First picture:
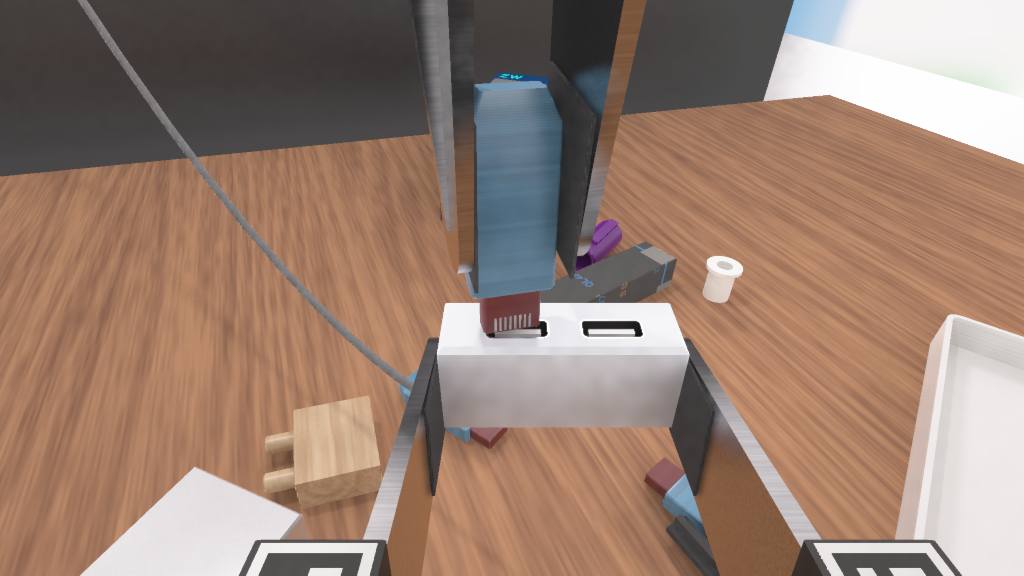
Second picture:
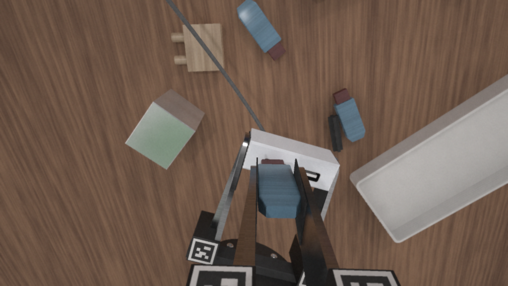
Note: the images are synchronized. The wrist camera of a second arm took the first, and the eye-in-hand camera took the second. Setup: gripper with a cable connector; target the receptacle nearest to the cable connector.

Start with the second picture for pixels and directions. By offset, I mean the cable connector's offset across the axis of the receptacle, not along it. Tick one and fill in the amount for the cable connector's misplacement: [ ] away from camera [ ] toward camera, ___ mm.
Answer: Toward camera, 1.9 mm
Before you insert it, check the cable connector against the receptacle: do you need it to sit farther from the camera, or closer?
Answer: Farther
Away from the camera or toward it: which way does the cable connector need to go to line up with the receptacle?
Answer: away
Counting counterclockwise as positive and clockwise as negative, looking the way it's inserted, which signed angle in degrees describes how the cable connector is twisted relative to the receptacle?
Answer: 15°
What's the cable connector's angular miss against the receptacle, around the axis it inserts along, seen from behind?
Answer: 15 degrees counterclockwise
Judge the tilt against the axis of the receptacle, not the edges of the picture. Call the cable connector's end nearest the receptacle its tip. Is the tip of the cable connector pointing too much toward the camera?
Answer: No
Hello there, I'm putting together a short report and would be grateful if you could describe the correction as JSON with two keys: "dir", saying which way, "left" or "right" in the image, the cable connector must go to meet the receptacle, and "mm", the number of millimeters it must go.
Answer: {"dir": "right", "mm": 1.1}
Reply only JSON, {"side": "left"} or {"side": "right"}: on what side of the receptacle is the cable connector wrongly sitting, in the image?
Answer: {"side": "left"}
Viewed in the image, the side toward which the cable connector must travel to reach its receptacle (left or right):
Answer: Right
